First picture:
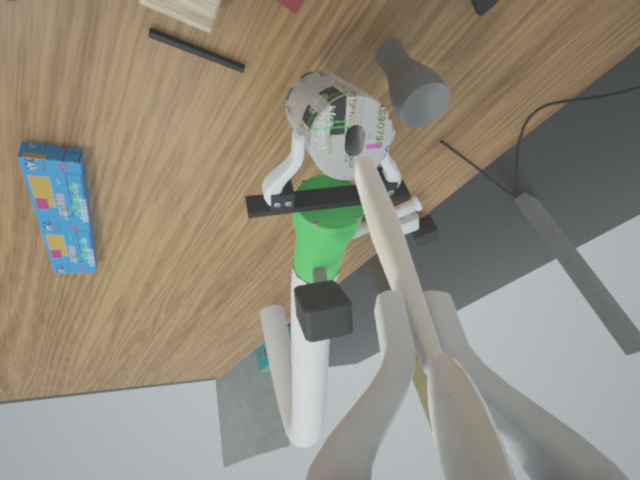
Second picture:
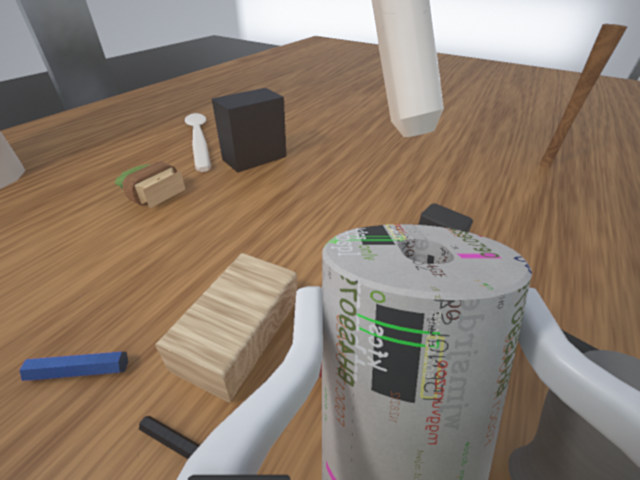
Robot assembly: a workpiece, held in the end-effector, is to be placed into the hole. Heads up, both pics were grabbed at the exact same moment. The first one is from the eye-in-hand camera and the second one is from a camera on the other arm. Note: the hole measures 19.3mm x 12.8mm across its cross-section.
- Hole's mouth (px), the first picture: (354,140)
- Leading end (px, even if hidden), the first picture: (363,168)
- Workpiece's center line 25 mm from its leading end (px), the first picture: (370,187)
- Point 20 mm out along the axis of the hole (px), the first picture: (367,152)
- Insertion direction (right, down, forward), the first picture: [-0.26, -0.56, 0.79]
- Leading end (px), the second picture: (418,133)
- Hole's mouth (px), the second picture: (424,250)
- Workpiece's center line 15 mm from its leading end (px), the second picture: (407,62)
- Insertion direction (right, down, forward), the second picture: [0.00, 0.95, 0.32]
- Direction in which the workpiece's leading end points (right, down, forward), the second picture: [0.23, 0.93, 0.28]
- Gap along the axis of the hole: 29.8 mm
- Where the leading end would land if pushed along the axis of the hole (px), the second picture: (407,256)
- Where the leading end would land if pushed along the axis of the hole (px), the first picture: (345,149)

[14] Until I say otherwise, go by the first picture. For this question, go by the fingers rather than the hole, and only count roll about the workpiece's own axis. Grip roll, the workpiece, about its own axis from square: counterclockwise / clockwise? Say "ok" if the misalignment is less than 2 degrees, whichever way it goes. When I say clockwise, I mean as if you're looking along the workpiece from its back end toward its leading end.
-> ok

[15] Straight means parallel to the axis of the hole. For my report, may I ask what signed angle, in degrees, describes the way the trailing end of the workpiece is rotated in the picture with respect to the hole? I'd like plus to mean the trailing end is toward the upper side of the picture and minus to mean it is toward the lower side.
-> +2°

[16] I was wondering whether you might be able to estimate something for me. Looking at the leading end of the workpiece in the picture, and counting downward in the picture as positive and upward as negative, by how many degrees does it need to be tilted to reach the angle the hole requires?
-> -2°

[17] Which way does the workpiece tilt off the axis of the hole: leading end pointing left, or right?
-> Right

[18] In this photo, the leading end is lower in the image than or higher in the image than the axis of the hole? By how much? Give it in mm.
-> 4.5 mm lower

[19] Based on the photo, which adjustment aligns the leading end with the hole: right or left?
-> Right
